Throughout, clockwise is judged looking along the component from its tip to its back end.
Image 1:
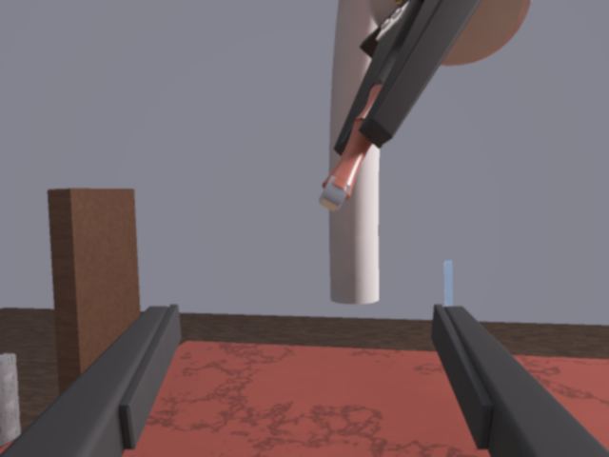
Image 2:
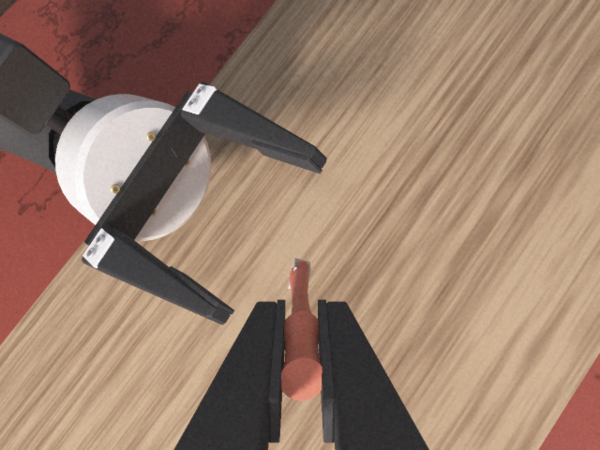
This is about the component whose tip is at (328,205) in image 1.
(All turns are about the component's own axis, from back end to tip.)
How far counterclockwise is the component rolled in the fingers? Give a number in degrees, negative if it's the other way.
16
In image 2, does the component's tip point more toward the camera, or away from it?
away
